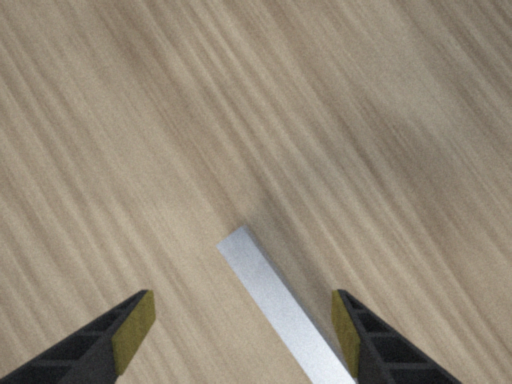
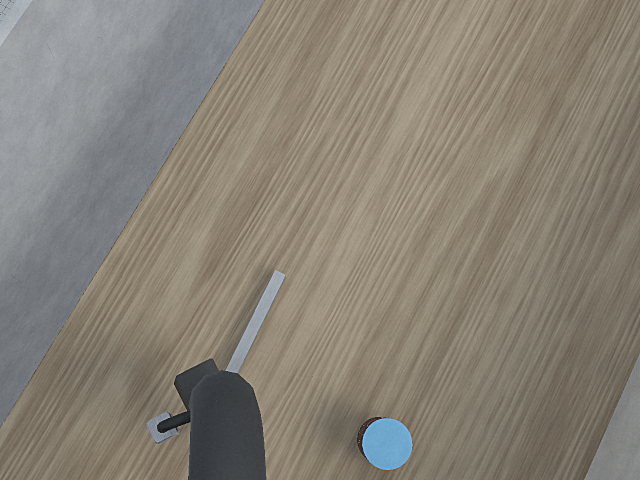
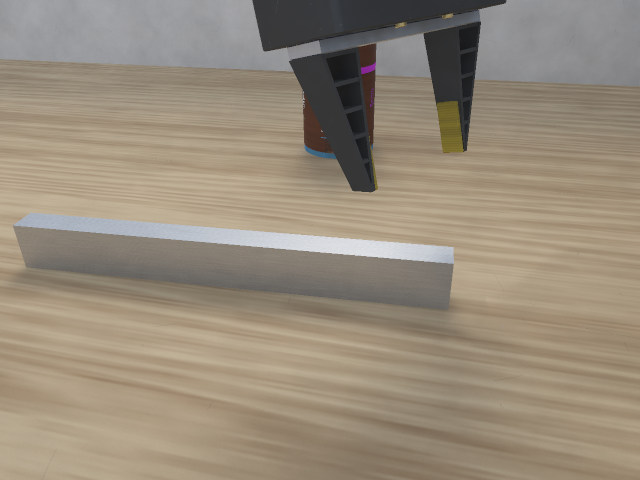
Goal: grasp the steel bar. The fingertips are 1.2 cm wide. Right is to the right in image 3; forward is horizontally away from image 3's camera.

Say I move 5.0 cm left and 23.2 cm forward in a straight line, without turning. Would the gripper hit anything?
Yes
